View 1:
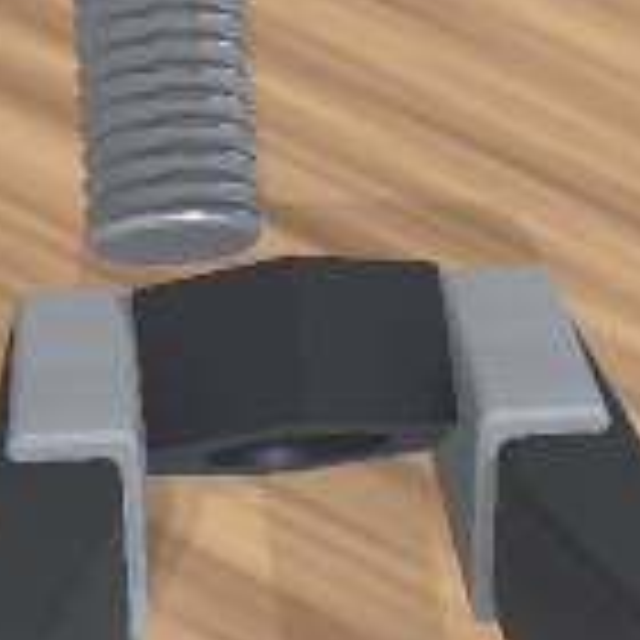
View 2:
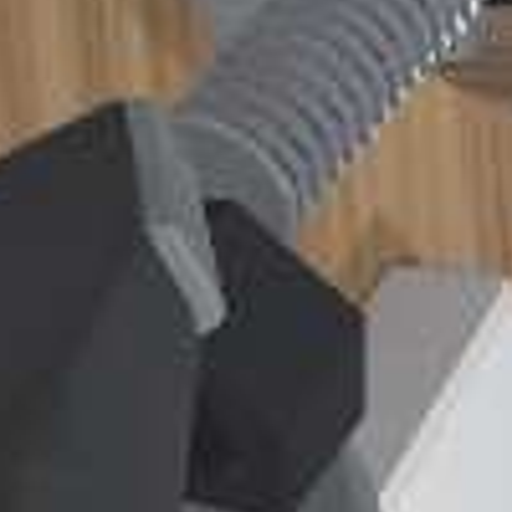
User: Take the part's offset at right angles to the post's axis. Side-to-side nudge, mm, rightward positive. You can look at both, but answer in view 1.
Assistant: -6.7 mm
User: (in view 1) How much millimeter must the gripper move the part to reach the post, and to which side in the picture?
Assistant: 6.7 mm to the left
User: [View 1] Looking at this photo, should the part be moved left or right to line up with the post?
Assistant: It should be moved left.
